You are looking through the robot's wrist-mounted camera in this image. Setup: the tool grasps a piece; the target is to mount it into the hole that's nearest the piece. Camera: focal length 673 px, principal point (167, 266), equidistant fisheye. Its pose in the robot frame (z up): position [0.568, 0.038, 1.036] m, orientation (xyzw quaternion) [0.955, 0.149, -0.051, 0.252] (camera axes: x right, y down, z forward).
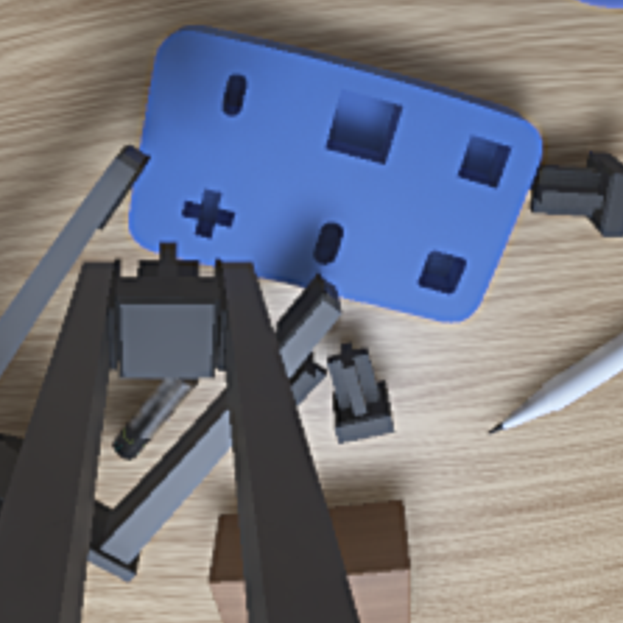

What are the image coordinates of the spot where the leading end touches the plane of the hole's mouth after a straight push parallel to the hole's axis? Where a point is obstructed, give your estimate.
(193, 199)
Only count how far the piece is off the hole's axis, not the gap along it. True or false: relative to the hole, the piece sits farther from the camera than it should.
False
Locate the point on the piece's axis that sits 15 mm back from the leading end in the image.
(167, 304)
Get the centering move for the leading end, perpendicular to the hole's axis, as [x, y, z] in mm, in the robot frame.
[4.9, -2.8, 0.0]
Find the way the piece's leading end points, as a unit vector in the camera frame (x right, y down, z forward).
[0.01, -0.48, 0.87]
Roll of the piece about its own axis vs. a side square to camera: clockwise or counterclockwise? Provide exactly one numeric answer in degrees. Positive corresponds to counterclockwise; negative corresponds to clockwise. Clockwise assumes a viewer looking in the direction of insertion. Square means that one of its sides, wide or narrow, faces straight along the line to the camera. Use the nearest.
1
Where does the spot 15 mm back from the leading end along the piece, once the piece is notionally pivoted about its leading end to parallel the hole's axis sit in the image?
(155, 303)
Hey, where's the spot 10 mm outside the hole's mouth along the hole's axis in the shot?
(203, 229)
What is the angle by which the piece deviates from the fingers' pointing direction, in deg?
0
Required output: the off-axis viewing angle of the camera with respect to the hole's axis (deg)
24
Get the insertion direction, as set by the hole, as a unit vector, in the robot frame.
[0.00, 0.00, -1.00]
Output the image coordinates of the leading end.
(168, 267)
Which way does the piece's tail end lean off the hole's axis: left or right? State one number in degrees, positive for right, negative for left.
9
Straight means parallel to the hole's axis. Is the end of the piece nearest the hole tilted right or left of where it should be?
left
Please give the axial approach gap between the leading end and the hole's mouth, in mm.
39.4
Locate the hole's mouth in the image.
(208, 214)
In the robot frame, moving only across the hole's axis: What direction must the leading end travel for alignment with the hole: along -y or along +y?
-y
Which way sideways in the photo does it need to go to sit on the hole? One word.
right
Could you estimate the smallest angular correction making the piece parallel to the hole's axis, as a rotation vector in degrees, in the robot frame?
[2, -9, 0]
